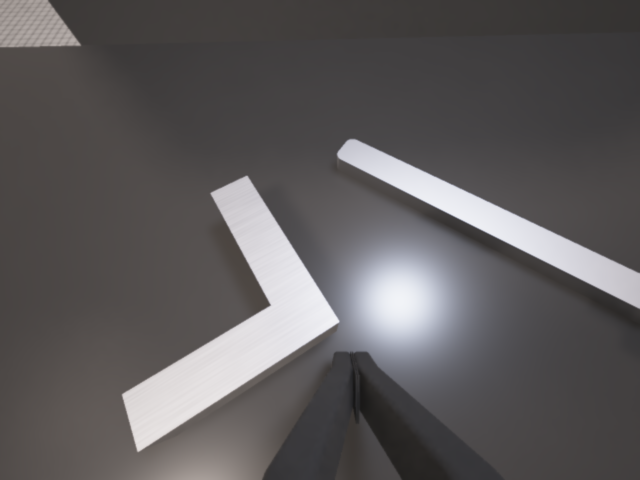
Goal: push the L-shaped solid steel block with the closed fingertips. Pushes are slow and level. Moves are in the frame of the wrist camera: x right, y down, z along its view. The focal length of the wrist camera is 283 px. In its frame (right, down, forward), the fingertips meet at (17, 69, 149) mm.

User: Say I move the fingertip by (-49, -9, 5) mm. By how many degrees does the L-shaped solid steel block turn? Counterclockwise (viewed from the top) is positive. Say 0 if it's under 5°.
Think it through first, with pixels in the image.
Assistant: The push goes from (351, 371) to (259, 350).
In the image, it goes mostly left.
The center of mass is at (254, 303).
The push's line passes below the center of mass.
Pushing left, below the center of mass, turns it clockwise.
Answer: -15
